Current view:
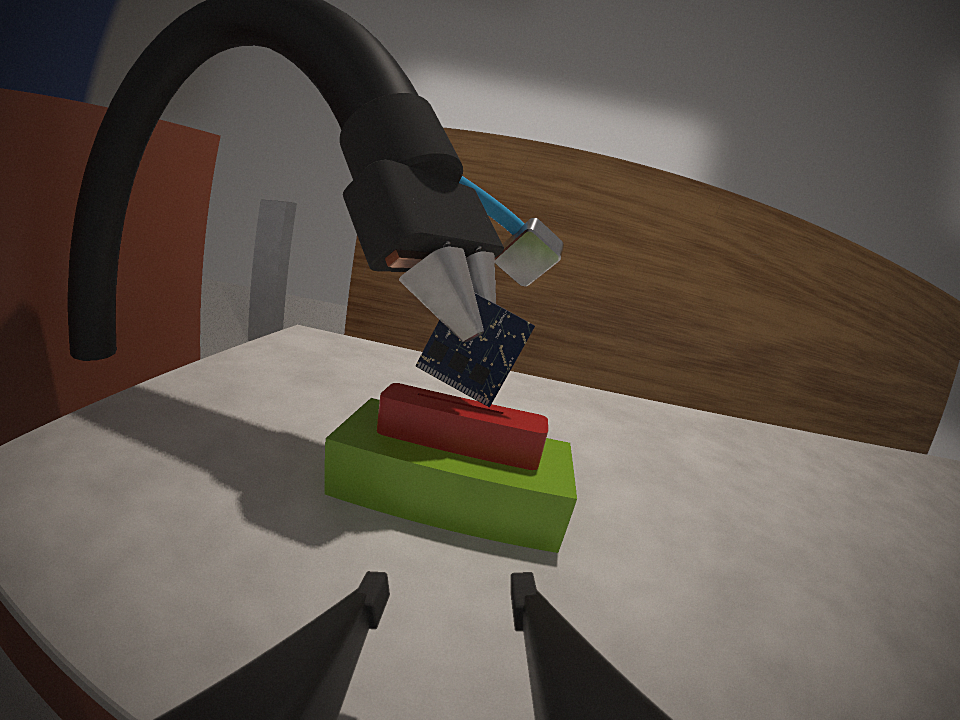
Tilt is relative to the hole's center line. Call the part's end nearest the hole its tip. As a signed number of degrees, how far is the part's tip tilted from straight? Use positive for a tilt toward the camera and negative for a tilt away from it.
+7°
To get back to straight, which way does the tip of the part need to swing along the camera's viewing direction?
Away from the camera
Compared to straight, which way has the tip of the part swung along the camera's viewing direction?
Toward the camera
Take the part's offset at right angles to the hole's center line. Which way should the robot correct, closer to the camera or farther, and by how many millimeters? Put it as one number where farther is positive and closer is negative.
-3.0 mm
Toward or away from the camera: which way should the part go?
Toward the camera
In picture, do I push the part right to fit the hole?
Yes
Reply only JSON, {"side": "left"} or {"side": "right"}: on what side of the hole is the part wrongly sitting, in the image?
{"side": "left"}
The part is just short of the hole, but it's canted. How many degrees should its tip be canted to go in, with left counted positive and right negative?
-18°
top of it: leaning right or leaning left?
right
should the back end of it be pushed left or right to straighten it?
left
